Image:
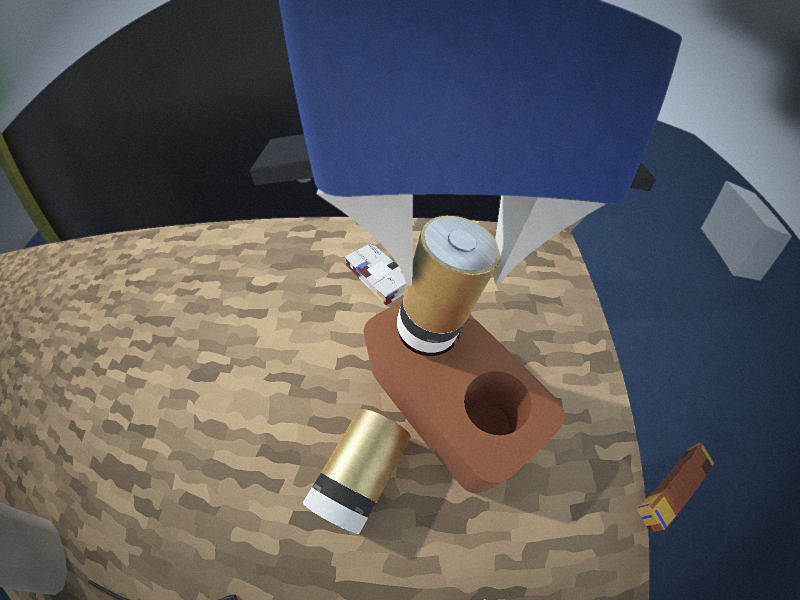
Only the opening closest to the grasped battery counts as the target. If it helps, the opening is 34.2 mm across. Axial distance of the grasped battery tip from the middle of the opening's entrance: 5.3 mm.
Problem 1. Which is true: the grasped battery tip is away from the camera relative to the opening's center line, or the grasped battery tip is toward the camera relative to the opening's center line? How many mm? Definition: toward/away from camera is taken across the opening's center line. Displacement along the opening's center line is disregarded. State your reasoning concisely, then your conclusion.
Leading end at (427, 325), opening at (429, 328)
Gap along the axis ≈ 5.3 mm
Pushed straight in, it lands at (427, 331)
Its miss has a component of 2.2 px toward the camera
Scale that way ≈ 1.51 px/mm
Offset = 2.2 / 1.51 = 1.5 mm
=> Toward, 1.5 mm
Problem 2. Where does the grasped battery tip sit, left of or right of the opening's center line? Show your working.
Leading end at (427, 325), opening at (429, 328)
Gap along the axis ≈ 5.3 mm
Pushed straight in, it lands at (427, 331)
Its miss has a component of 2.2 px left
Scale that way ≈ 1.83 px/mm
Offset = 2.2 / 1.83 = 1.2 mm
=> Left
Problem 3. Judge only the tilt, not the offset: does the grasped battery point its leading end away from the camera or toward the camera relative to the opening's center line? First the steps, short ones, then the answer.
Leading end at (427, 325)
50 mm back along its center line: (454, 261)
If it were straight, that would be at (431, 255)
The difference has a component of 2.6 px toward the camera
At about 1.63 px/mm, that's 2.6 / 1.63 = 1.6 mm
Its upper end leans asin(1.6 / 50) = 2° that way, so its leading end points away from the camera
=> Away
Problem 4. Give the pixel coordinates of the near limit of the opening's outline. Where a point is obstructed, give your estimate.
(427, 355)
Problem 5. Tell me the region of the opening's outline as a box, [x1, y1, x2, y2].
[398, 304, 460, 355]
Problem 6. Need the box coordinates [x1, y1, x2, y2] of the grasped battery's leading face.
[396, 300, 456, 352]
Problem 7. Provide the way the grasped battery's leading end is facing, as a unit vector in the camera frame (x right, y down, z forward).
[-0.15, 0.59, 0.79]
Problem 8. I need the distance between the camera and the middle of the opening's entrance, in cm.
17.8 cm
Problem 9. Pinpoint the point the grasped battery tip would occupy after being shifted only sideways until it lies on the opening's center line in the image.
(429, 323)
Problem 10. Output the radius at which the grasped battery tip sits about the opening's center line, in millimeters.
1.9 mm
